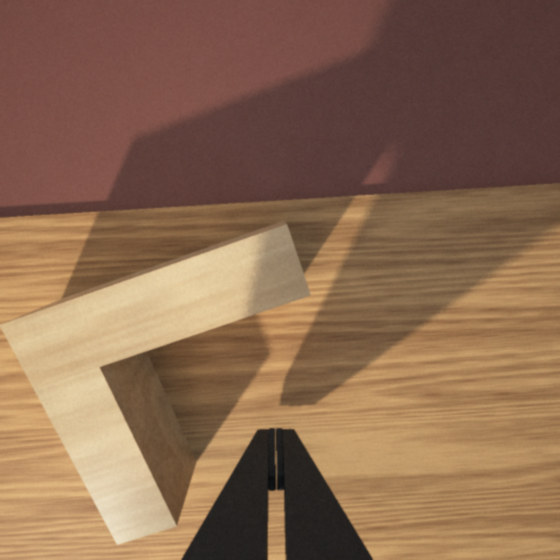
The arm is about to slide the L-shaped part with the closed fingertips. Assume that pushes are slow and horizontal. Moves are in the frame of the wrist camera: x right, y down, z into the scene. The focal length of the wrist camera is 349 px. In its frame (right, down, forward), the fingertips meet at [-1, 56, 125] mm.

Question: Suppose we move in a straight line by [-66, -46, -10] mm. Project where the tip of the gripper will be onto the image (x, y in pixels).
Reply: [74, 309]

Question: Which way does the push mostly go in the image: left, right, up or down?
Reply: left

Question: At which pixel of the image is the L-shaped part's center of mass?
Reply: [152, 354]

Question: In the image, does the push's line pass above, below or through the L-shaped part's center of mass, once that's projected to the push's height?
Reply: Below it

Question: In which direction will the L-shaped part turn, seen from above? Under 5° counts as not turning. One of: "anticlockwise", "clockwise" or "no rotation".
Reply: clockwise

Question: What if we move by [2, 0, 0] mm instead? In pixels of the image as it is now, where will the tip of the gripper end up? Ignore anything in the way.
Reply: [280, 435]

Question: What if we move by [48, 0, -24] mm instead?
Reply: [440, 471]
